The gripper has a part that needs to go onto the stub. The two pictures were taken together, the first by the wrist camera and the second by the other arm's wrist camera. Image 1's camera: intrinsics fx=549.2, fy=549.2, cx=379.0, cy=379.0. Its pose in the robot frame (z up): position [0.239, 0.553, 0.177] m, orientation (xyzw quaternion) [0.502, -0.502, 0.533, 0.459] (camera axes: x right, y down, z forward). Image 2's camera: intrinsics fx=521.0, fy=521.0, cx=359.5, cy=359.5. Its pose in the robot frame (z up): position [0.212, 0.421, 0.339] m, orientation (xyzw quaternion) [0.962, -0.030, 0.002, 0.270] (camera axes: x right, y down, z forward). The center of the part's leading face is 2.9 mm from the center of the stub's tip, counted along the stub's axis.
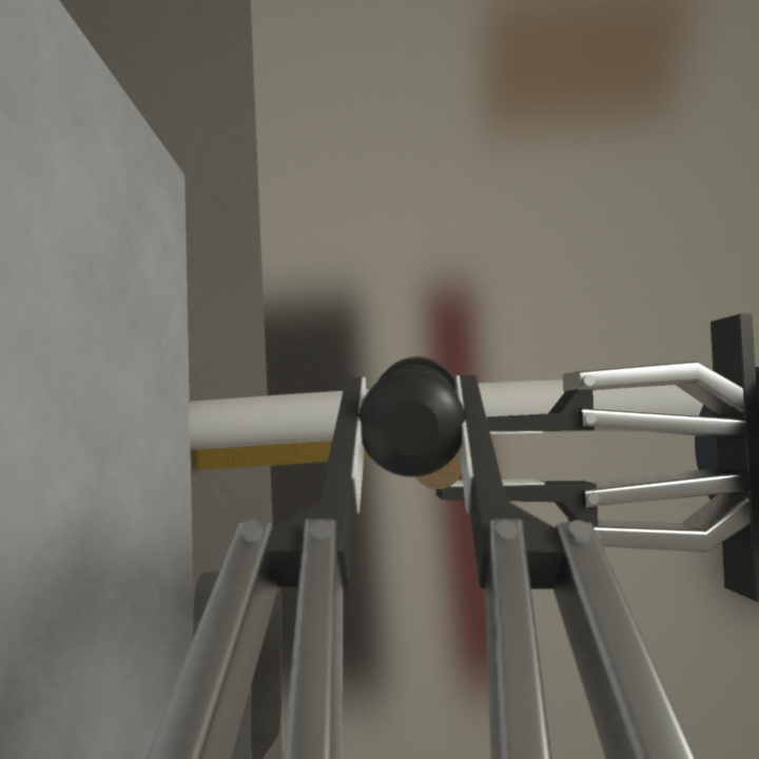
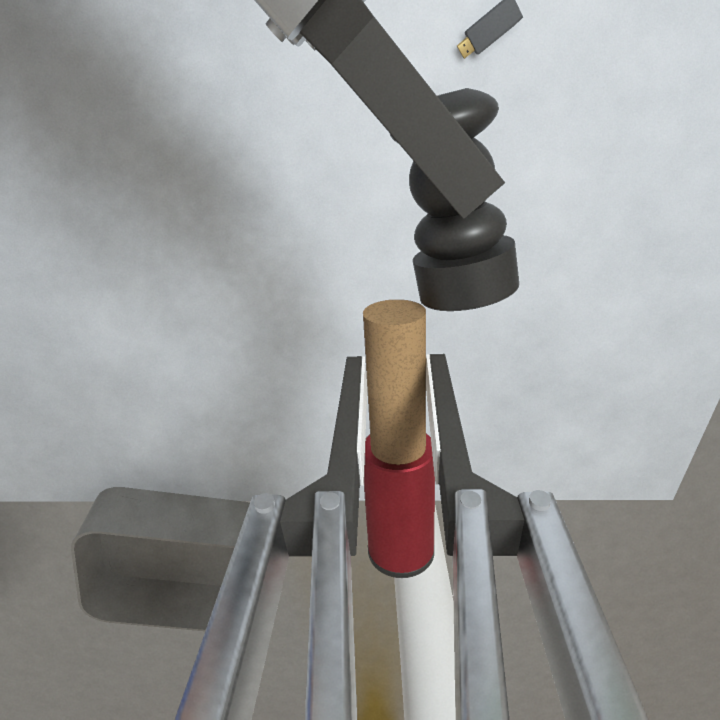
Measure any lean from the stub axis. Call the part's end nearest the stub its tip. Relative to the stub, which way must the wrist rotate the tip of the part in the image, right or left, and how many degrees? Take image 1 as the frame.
Left, 3 degrees

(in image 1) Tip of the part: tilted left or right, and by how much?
Right by 3°

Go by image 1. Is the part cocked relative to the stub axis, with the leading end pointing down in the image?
no

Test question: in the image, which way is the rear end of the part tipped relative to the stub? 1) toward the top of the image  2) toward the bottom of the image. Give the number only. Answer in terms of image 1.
2

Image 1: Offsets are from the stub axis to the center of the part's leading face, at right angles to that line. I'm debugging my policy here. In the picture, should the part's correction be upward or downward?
Downward

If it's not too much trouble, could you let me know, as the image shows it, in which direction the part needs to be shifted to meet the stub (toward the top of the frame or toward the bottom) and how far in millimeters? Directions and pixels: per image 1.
Toward the bottom of the frame, 23.4 mm
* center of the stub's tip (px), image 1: x=437, y=462
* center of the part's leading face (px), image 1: x=417, y=398
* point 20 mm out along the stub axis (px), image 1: x=440, y=467
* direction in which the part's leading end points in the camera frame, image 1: [0.10, -0.10, 0.99]
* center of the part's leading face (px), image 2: x=468, y=291
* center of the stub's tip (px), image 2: x=394, y=311
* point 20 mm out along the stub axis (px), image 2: x=392, y=248
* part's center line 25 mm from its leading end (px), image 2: x=456, y=212
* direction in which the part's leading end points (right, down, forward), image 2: [0.23, 0.88, 0.42]
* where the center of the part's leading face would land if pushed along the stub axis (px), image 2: x=468, y=300
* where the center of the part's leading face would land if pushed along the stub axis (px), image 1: x=417, y=398

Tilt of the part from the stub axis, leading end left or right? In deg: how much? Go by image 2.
10 degrees right
